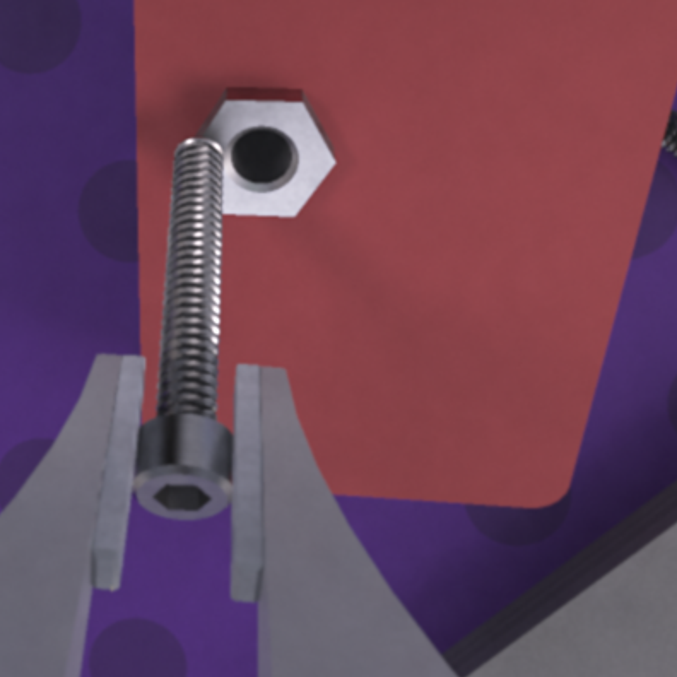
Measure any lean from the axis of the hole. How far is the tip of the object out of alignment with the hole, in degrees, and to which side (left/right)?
2 degrees, left
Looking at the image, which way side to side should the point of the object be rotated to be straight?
Right
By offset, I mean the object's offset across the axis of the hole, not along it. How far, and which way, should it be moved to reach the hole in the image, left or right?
7.3 mm right
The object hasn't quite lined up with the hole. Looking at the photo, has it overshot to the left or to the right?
It has overshot to the left.
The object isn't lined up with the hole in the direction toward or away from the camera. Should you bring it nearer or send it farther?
Farther
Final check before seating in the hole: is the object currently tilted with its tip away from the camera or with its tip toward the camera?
It is tilted with its tip 16° toward the camera.
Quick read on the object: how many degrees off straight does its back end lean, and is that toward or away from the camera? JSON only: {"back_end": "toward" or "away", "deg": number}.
{"back_end": "away", "deg": 16}
